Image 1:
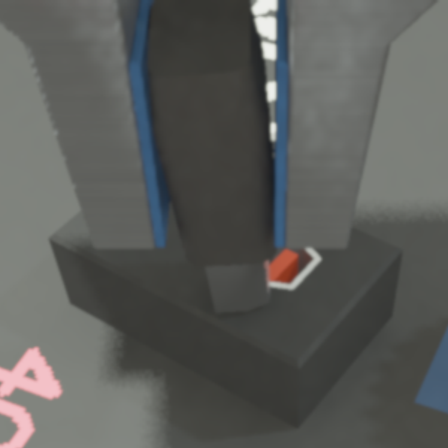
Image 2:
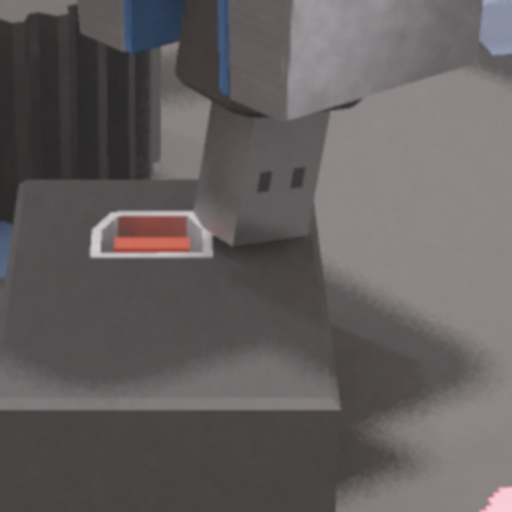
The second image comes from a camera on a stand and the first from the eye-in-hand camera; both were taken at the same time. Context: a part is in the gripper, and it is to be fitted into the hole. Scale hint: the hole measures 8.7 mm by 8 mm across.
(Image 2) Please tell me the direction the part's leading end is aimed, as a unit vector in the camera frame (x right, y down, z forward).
[-0.12, 0.85, 0.52]
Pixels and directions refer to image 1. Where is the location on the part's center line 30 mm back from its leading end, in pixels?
[209, 91]
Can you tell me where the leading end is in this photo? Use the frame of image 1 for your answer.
[242, 288]
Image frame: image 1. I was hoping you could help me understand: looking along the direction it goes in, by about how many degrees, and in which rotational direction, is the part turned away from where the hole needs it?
35° counterclockwise
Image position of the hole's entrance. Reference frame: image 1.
[279, 260]
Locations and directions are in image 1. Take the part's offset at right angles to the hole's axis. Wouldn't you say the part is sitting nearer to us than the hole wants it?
Yes
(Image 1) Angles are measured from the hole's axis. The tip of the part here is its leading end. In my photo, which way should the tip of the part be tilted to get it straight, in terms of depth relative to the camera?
Toward the camera
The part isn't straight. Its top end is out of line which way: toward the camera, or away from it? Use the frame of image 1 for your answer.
toward
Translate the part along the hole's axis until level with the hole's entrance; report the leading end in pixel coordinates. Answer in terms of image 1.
[243, 292]
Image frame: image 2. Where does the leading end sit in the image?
[244, 227]
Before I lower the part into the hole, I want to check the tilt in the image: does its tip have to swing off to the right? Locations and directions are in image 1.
No
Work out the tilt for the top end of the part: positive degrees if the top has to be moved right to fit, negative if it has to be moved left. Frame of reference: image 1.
+4°
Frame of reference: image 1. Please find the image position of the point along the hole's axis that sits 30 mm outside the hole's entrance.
[276, 38]
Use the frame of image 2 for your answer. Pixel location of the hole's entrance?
[151, 234]
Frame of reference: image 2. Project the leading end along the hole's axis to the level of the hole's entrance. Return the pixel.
[243, 236]
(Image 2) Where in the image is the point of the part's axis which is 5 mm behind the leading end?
[253, 171]
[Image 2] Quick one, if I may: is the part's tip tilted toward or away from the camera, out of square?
Toward
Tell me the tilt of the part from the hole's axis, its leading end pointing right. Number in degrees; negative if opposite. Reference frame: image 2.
-8
